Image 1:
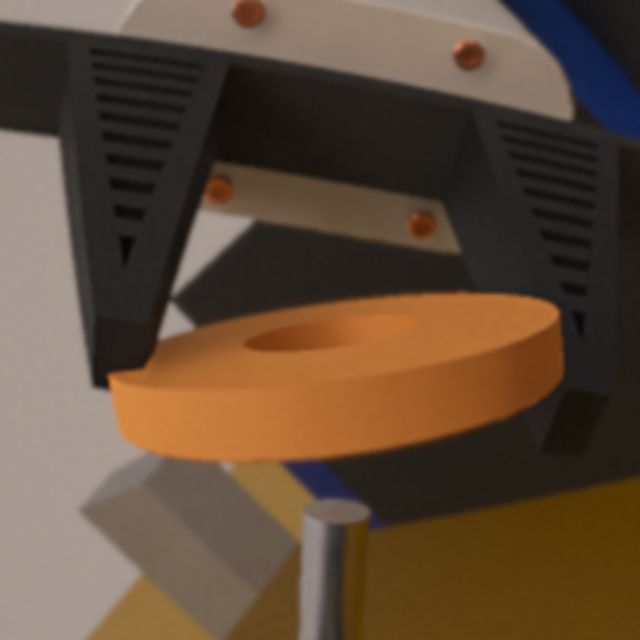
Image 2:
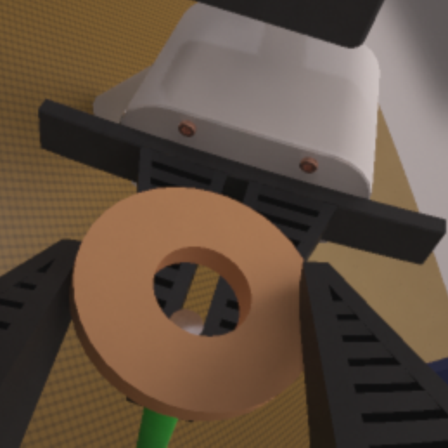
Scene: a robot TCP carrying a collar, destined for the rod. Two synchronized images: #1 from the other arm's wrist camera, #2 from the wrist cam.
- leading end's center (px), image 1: (339, 389)
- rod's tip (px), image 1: (336, 510)
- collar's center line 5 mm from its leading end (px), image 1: (332, 336)
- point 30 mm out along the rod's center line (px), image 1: (351, 181)
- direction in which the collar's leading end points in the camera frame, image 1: [0.12, 0.98, 0.17]
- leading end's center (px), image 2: (193, 304)
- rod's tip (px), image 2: (186, 323)
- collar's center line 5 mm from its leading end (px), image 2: (202, 291)
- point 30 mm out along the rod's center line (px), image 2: (212, 231)
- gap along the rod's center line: 11.1 mm
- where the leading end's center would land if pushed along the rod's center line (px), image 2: (185, 332)
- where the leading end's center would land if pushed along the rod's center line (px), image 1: (334, 504)

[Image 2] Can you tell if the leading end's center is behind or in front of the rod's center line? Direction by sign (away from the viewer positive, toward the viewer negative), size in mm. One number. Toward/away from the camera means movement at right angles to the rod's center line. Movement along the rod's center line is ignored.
-1.8

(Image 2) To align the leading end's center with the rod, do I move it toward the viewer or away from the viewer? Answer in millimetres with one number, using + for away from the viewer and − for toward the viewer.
1.8

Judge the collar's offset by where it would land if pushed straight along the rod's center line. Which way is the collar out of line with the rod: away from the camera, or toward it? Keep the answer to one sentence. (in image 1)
It is out of line away from the camera.
